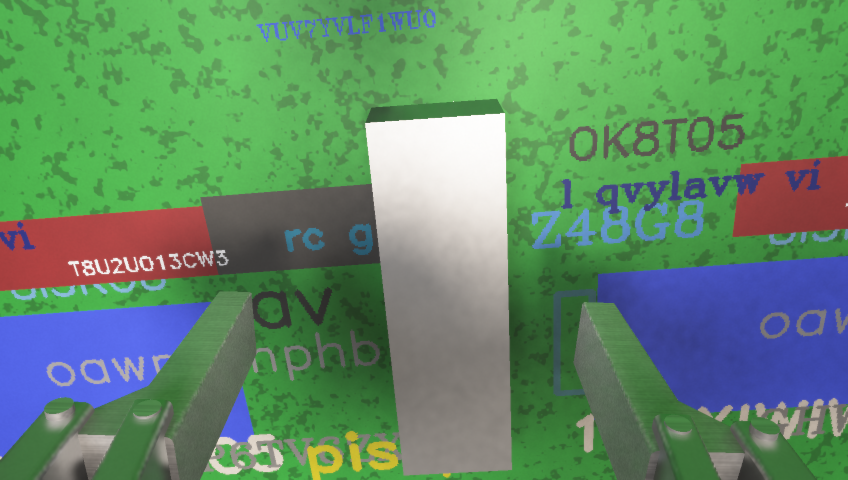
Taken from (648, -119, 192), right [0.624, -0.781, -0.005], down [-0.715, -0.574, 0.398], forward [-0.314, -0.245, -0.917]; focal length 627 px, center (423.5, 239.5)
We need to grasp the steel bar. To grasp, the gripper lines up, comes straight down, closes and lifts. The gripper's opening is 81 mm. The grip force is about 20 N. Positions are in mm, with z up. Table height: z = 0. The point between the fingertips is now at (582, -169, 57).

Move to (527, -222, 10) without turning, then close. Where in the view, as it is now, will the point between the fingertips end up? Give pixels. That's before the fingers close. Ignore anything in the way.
(439, 439)

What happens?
It swings in the fingers, since they grip too far from its center of mass.

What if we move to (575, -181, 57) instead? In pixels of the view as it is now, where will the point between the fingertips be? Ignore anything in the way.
(437, 372)

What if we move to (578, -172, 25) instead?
(419, 286)
